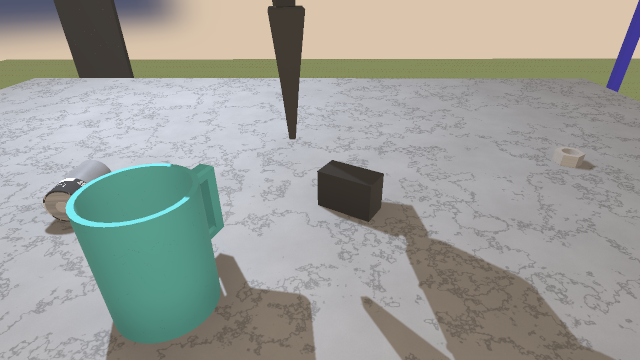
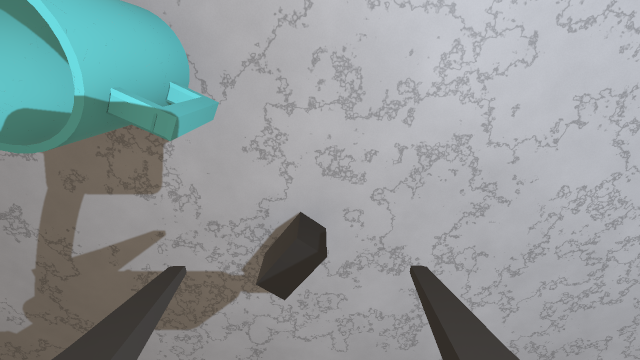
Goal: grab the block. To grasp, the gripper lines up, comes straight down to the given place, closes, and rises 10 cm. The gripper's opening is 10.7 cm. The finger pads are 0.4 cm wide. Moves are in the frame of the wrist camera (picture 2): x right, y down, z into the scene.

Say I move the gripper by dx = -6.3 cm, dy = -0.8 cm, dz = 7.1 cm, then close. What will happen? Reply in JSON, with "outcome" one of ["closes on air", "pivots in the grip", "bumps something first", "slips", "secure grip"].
{"outcome": "bumps something first"}
